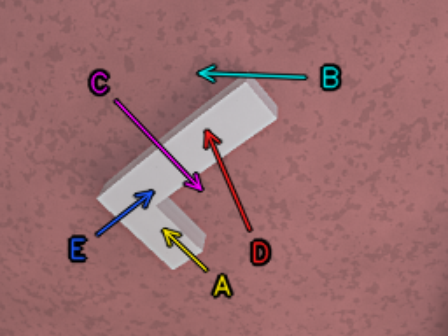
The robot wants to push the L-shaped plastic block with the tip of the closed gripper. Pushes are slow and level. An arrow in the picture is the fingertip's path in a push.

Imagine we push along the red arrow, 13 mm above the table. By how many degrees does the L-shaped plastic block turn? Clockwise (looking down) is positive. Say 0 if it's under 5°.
-18
